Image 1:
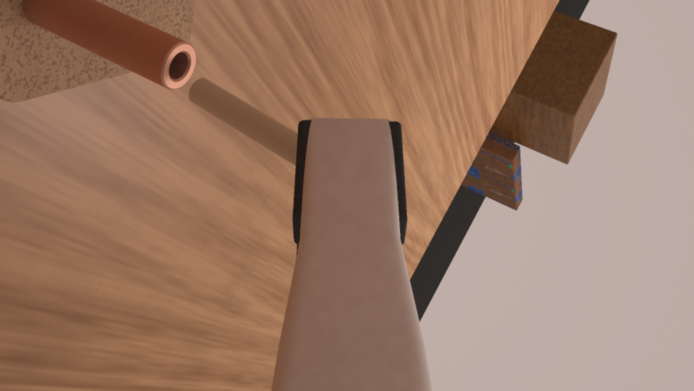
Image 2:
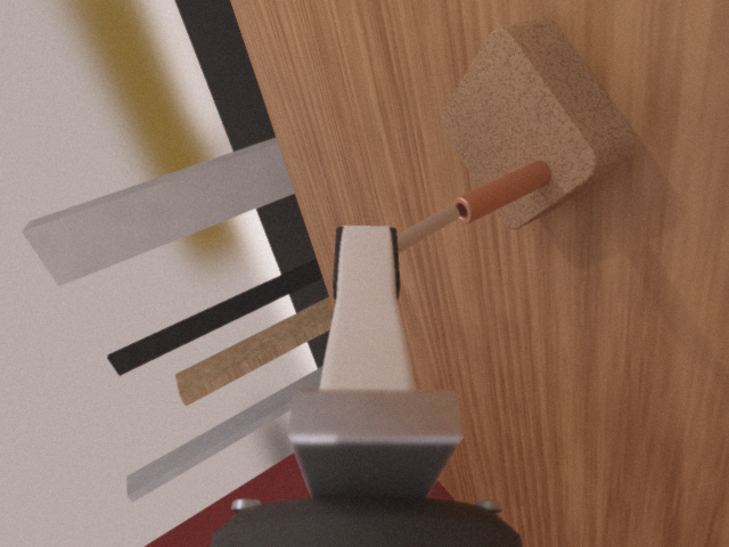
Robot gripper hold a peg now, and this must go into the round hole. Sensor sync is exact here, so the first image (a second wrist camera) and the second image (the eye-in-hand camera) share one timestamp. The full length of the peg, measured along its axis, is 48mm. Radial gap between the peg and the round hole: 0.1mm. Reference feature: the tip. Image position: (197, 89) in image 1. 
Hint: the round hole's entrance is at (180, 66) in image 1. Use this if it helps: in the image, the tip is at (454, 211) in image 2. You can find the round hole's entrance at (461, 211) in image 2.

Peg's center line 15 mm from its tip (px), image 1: (250, 121)
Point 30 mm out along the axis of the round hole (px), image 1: (297, 121)
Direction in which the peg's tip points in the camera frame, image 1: [-0.79, -0.49, 0.37]
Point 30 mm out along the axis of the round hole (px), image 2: (394, 243)
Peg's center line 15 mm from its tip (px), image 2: (423, 229)
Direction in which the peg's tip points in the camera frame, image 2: [0.79, -0.47, 0.40]
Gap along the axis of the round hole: 0.0048 m
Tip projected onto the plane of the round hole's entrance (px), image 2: (464, 206)
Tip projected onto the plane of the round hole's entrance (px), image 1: (179, 80)
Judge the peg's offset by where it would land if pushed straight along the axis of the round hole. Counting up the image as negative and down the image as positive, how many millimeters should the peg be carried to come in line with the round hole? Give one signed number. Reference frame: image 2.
+1.1 mm
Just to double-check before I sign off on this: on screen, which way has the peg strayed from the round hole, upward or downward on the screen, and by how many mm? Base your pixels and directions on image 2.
Upward, 1.1 mm
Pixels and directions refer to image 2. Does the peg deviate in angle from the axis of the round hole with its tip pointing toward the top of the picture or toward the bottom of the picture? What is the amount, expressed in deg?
3.7° up
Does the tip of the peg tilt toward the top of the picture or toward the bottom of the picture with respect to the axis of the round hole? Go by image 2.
Up
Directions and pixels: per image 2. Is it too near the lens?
Yes
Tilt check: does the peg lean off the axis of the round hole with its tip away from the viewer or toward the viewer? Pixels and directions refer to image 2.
Away
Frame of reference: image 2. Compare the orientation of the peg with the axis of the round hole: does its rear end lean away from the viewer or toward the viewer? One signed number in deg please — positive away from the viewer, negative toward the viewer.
-3.8
